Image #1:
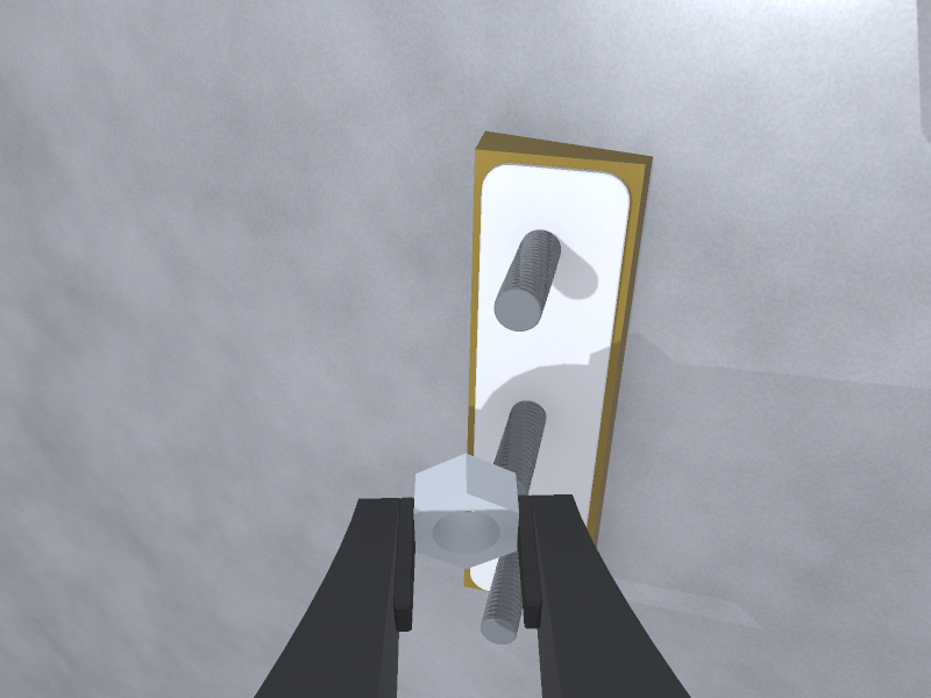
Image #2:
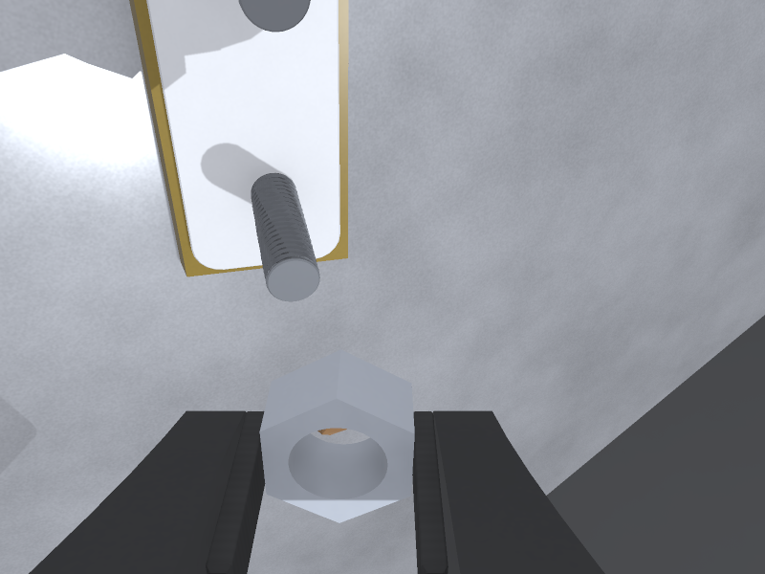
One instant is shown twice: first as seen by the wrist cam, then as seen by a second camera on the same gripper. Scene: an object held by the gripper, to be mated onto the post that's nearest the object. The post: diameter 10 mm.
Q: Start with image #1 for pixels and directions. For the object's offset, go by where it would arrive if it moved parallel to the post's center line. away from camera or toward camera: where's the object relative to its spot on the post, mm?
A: away from camera, 11.8 mm

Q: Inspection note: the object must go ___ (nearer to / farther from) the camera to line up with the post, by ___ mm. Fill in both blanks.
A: Nearer to, 11.8 mm

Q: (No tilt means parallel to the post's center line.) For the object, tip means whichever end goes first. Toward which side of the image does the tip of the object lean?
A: Left

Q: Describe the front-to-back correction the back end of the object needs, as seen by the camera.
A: Leaning toward the camera

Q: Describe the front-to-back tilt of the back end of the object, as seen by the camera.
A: Leaning away from the camera
